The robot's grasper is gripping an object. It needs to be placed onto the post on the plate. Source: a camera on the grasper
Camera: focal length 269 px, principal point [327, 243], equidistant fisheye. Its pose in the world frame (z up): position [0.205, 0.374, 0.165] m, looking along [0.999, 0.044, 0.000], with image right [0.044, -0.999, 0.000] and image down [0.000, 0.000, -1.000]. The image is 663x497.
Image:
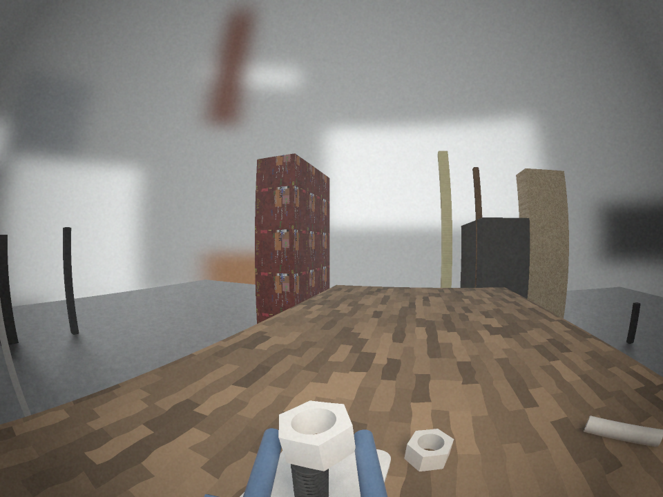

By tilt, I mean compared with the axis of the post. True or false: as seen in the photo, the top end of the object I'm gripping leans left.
True
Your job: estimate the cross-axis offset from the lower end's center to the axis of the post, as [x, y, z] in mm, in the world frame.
[0.6, 5.0, 0.0]
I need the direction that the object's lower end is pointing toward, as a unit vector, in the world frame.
[0.00, -0.13, -0.99]
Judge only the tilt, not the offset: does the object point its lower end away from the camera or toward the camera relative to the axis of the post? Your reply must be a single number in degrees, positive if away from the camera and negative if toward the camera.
-1
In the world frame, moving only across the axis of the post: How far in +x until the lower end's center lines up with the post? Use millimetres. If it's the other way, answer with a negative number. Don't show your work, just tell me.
1
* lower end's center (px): [319, 446]
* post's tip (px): [309, 461]
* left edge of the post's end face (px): [291, 461]
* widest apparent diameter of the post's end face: 36 px
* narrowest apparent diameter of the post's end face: 23 px
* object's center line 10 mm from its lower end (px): [315, 431]
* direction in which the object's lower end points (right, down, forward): [0.13, 0.99, 0.00]
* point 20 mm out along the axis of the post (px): [308, 434]
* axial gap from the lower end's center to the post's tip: 13 mm
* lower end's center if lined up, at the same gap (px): [308, 444]
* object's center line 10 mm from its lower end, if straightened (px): [318, 431]
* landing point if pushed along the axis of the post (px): [319, 462]
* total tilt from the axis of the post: 8°
